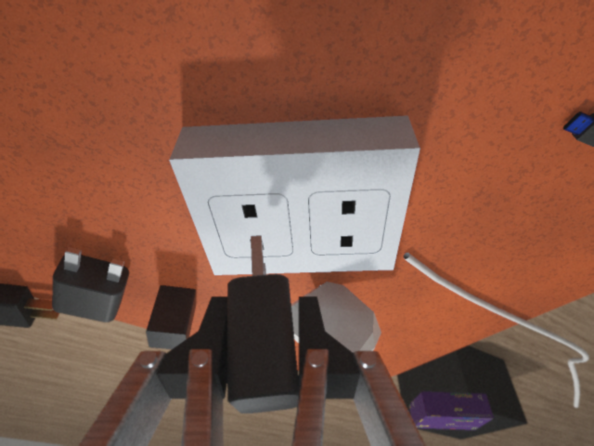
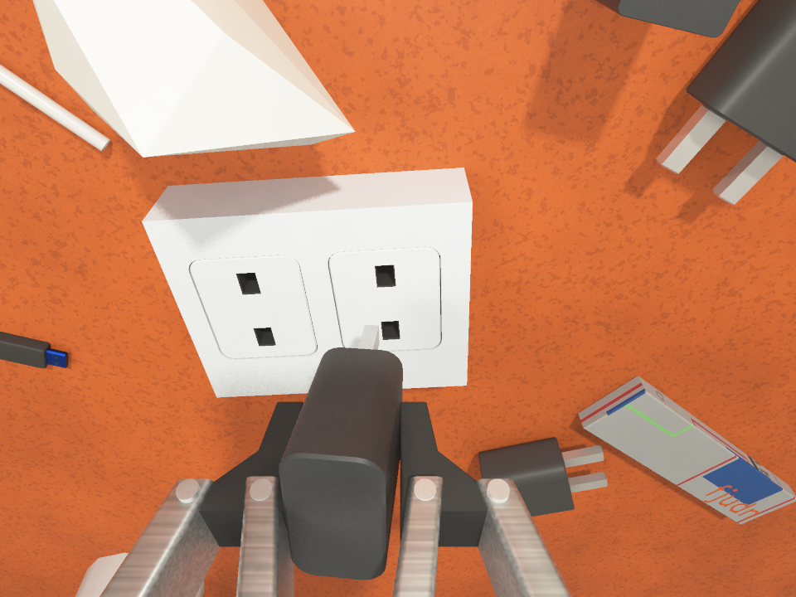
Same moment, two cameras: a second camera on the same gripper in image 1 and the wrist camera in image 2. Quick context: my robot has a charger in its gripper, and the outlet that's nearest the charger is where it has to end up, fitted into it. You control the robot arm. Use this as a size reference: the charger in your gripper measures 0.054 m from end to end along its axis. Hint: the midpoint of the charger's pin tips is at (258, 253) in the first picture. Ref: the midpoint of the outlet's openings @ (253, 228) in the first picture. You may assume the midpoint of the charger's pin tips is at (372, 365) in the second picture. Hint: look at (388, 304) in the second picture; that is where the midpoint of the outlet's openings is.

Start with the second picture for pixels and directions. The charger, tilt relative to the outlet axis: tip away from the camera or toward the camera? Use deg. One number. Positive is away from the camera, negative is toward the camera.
10
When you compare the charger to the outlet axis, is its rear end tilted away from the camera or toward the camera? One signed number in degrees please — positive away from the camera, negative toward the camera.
-10
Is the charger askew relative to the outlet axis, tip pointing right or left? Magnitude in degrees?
Right, 7°
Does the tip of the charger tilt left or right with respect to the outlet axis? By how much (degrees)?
Right, 7°
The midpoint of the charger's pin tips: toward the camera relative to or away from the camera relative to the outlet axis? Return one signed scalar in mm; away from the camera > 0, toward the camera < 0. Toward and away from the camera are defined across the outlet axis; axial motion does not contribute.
7
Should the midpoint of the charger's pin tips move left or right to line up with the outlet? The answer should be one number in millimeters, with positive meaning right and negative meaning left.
4
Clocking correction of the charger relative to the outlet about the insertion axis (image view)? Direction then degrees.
CCW 4 deg
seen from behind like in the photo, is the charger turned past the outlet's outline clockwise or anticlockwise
clockwise
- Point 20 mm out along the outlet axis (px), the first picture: (249, 265)
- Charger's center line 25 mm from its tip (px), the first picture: (262, 314)
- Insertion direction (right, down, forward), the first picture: [0.01, -0.73, 0.68]
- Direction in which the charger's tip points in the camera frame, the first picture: [-0.10, -0.84, 0.54]
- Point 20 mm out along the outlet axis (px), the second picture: (387, 349)
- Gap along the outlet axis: 19 mm
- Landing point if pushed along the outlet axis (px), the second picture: (374, 321)
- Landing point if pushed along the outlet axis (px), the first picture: (262, 217)
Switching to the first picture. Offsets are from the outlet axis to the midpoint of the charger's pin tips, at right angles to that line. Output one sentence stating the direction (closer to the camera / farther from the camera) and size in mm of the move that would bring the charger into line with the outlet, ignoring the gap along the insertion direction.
Move it 8 mm farther from the camera.
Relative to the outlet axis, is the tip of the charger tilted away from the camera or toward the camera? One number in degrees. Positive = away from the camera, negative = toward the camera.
-9
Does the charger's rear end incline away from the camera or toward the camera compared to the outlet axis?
Away
